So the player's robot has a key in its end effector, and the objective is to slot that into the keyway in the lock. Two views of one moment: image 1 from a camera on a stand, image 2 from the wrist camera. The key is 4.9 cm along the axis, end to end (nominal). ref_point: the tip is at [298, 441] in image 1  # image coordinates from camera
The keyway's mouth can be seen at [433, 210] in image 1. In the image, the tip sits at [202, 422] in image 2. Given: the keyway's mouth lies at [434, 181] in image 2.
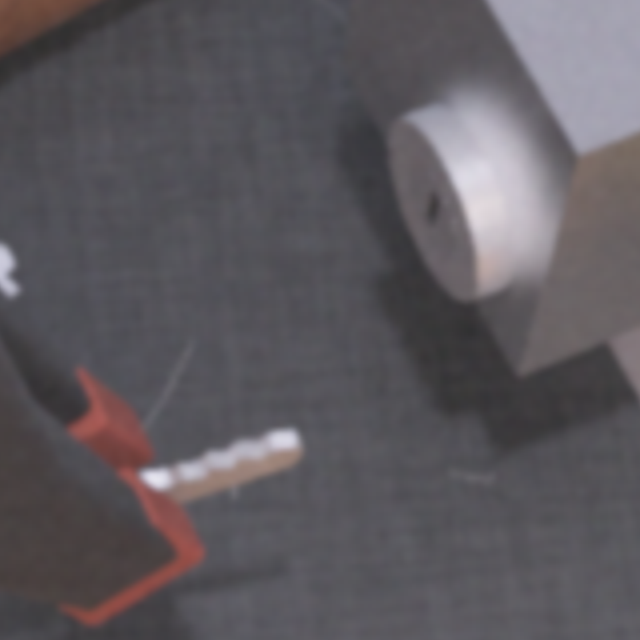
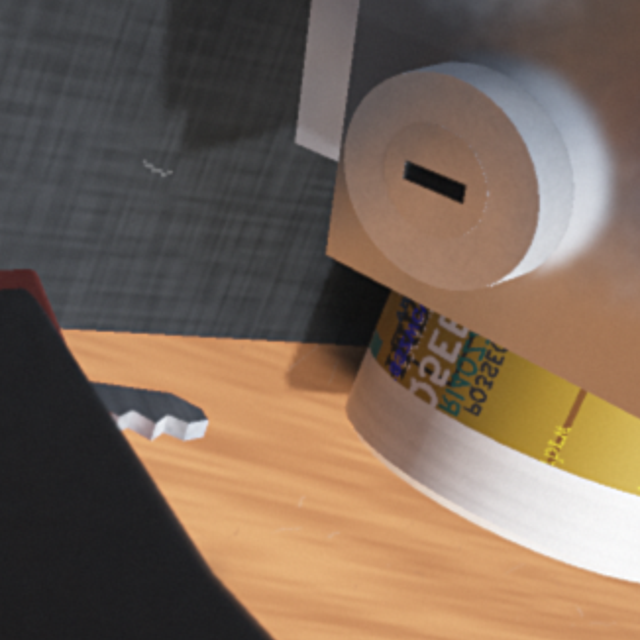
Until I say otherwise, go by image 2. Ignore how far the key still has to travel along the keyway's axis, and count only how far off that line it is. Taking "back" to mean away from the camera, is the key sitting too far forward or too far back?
too far back

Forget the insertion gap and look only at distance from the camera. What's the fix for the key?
Move it toward the camera.

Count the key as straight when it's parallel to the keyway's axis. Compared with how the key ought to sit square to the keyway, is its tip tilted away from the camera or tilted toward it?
Toward it

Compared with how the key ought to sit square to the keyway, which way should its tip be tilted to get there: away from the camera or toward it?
Away from the camera

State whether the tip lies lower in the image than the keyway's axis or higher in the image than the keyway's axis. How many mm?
Lower, 19 mm

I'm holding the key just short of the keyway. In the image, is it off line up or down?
down
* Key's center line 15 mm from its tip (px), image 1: [198, 475]
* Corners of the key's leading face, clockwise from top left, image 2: [201, 408], [208, 419], [203, 436], [196, 425]
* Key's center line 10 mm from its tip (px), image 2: [123, 411]
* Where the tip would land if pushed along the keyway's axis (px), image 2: [401, 350]
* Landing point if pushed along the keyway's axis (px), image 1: [512, 354]
